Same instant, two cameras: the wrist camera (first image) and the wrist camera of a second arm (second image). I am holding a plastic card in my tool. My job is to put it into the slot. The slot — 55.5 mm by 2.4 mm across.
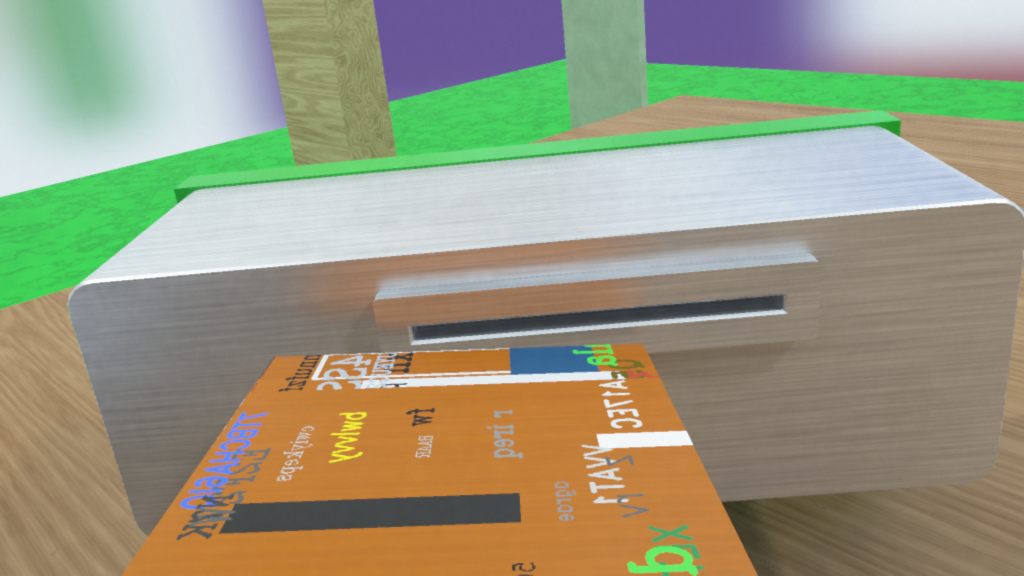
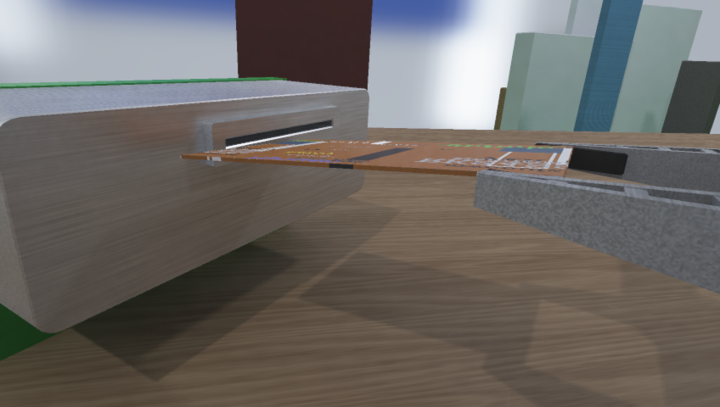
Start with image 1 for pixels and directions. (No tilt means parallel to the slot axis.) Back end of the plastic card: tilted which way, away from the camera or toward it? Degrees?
Toward the camera, 7°

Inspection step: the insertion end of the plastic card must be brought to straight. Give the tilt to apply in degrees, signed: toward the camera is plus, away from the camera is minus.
7°

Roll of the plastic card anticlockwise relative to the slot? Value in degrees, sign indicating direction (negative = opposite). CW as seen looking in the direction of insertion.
-4

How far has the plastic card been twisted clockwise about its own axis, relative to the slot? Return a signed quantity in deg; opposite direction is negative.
4

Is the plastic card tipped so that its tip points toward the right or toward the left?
Its tip points toward the left.

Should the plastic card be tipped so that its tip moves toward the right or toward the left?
Its tip should move toward the right.

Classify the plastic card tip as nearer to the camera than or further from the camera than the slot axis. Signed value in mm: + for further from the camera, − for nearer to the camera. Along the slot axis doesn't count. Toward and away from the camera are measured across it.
3

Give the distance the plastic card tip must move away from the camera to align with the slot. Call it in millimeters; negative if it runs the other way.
-3
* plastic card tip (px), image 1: (459, 352)
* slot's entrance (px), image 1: (596, 319)
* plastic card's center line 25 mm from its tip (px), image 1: (451, 423)
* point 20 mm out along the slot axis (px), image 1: (607, 384)
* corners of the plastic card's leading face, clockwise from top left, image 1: (283, 355), (633, 343), (633, 349), (284, 361)
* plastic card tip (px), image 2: (254, 147)
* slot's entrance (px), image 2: (287, 131)
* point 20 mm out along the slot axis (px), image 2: (336, 140)
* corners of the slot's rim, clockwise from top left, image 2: (226, 139), (332, 120), (332, 126), (227, 147)
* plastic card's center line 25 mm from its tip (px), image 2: (323, 149)
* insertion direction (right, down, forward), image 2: [-0.86, -0.21, 0.46]
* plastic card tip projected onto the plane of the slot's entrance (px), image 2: (244, 145)
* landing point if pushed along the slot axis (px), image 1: (460, 341)

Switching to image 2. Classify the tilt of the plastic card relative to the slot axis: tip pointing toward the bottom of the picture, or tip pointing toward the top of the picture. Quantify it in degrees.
down, 7°

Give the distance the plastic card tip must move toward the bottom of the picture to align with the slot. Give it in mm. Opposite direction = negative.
-7

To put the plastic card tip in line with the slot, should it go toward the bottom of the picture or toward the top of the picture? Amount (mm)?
up, 7 mm
